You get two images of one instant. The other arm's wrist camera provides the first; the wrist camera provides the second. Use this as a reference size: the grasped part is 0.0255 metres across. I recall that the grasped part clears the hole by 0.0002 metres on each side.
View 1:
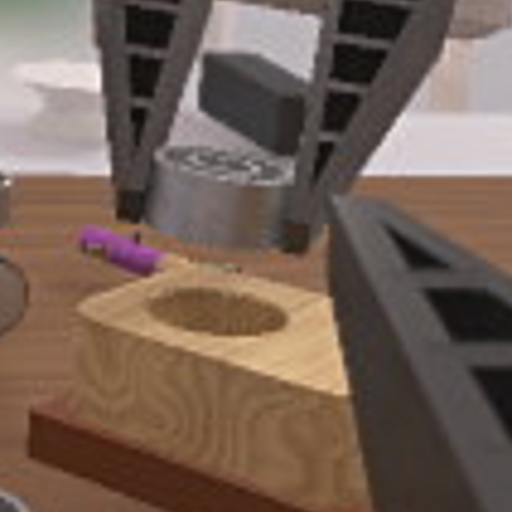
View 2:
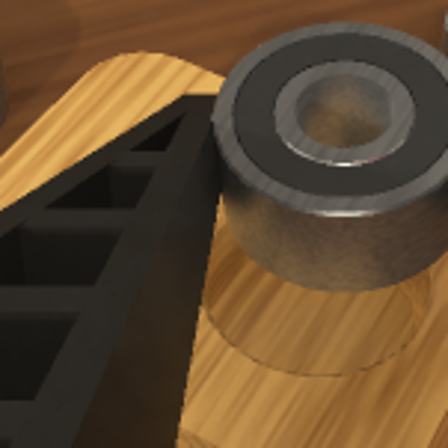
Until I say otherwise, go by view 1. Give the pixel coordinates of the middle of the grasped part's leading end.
(212, 230)
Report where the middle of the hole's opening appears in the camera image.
(216, 310)
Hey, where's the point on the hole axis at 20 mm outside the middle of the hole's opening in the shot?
(226, 203)
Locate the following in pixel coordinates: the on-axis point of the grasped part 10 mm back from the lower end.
(221, 176)
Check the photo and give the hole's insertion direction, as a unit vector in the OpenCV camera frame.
[-0.07, 0.96, 0.26]
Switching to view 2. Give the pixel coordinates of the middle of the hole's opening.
(316, 272)
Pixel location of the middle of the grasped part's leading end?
(345, 190)
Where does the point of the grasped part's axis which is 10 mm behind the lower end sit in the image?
(344, 126)
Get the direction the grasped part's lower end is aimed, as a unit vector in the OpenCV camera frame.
[0.02, 0.68, 0.74]
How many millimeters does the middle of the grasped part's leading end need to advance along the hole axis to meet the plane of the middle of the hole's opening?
15 mm
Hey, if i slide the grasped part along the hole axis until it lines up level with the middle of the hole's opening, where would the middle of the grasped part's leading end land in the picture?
(335, 275)
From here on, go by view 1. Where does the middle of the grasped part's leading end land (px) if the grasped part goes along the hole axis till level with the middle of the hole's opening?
(204, 309)
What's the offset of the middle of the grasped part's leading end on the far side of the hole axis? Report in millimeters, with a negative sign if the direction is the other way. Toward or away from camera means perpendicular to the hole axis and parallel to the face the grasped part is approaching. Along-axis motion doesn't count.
0
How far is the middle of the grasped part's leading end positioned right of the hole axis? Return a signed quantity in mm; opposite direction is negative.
-2
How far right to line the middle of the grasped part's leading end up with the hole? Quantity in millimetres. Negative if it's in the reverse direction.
2
